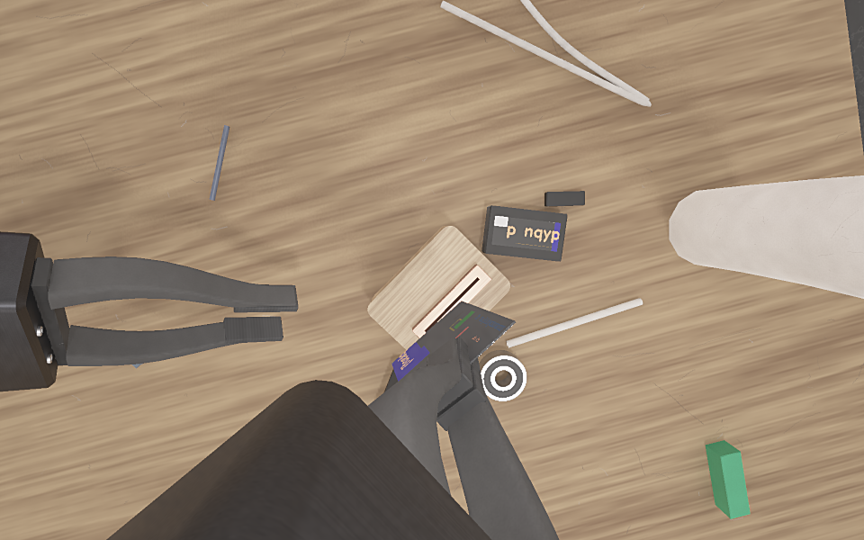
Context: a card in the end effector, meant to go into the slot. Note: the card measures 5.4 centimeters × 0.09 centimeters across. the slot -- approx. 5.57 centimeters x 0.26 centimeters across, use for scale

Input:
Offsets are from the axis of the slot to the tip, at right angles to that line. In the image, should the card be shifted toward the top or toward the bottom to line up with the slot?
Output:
Toward the top

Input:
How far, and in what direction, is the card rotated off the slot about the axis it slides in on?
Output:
5.1 degrees clockwise

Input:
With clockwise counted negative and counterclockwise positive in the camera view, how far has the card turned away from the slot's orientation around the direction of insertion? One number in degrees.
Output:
-5.1°

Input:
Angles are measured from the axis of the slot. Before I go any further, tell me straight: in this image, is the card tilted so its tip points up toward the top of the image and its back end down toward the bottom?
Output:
No

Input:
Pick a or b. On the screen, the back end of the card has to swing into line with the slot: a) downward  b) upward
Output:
a

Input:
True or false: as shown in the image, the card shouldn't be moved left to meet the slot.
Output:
True

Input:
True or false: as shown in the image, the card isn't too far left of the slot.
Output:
False

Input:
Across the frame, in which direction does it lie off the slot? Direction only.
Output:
left

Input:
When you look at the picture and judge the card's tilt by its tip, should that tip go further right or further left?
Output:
The tip should go further right.

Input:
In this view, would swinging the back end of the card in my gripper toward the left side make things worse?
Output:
No
